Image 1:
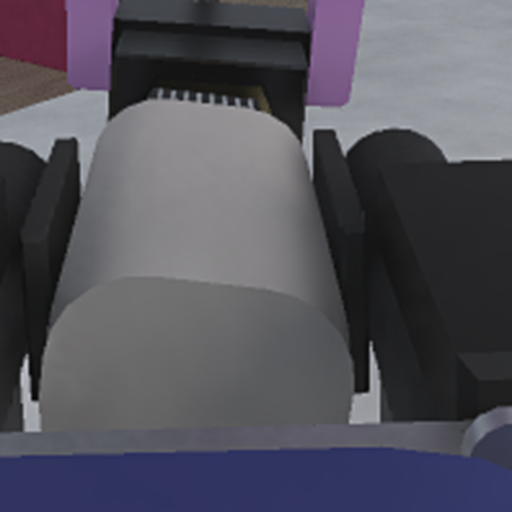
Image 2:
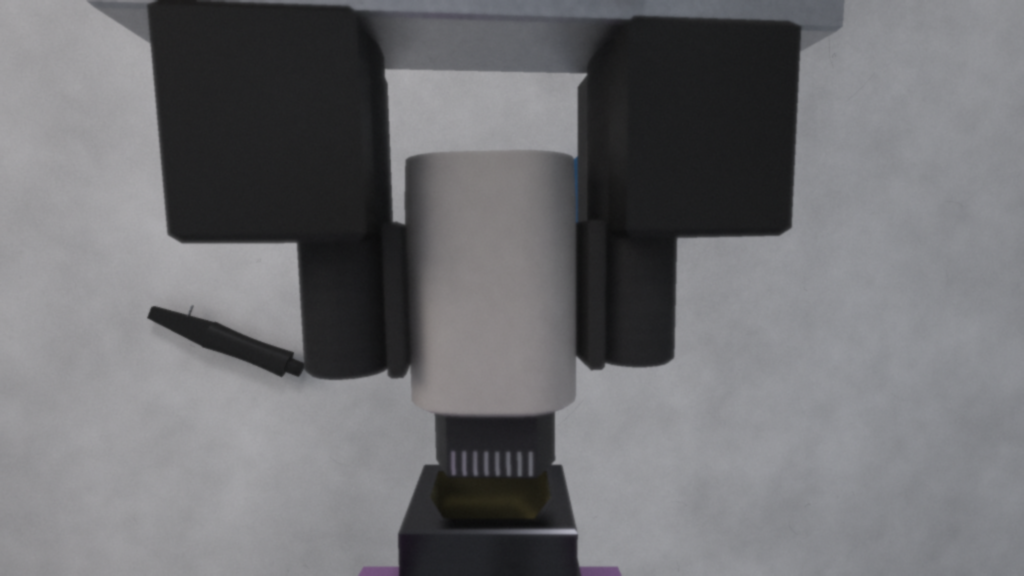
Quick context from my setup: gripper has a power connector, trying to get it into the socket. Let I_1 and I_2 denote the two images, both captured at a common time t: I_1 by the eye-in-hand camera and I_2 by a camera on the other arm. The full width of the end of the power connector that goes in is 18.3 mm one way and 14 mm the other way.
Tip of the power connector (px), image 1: (198, 146)
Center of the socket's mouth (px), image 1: (206, 136)
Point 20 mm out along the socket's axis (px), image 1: (204, 209)
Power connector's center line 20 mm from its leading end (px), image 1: (197, 229)
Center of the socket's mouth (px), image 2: (490, 492)
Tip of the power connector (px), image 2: (496, 457)
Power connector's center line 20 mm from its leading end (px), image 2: (493, 330)
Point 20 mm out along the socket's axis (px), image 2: (490, 371)
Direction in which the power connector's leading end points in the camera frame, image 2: [0.01, 0.99, 0.11]
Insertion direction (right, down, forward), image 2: [0.00, 0.99, 0.13]
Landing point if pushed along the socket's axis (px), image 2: (496, 497)
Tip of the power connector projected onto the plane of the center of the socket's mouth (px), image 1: (199, 125)
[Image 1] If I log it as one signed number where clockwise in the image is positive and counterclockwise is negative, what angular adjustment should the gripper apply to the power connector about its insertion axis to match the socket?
-3°
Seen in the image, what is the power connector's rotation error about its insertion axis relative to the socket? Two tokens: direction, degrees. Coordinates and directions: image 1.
clockwise 3
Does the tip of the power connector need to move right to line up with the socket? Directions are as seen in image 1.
Yes
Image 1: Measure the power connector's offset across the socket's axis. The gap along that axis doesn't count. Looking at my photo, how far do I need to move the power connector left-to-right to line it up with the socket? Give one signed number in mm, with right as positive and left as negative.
+1 mm
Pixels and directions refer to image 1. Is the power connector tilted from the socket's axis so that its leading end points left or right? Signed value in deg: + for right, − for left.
-1
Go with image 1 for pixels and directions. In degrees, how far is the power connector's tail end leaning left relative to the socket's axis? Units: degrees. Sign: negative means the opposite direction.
-1
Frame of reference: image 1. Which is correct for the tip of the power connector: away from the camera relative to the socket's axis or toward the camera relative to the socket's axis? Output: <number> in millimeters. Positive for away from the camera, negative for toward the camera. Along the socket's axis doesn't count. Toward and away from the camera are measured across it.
-2
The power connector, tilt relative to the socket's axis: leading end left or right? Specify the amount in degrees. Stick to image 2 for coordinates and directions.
1° right
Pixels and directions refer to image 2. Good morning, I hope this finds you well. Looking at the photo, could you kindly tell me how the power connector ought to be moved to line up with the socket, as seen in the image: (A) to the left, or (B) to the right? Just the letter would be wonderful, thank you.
A
